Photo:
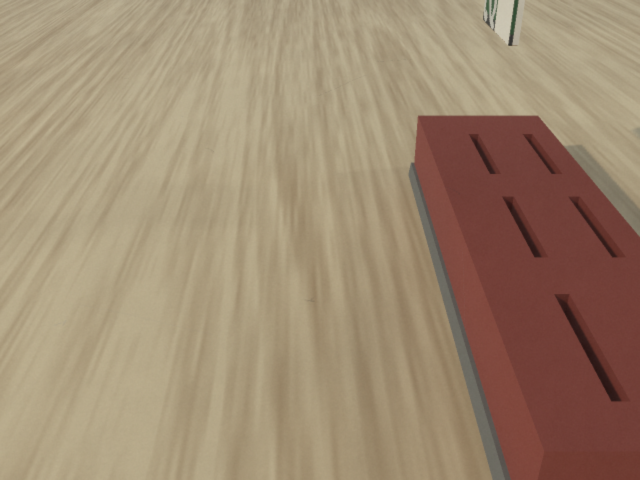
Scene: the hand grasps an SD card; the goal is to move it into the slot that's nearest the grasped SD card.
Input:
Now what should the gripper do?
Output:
It's lined up and straight, so guide it straight in.
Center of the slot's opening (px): (483,152)
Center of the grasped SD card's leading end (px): (499,32)
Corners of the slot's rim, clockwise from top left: (468,134), (478,134), (501,173), (489,173)
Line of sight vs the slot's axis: 68°
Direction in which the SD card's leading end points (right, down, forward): [0.00, 0.87, 0.50]
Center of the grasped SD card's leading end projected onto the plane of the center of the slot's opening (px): (483,152)
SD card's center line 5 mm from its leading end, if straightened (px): (502,8)
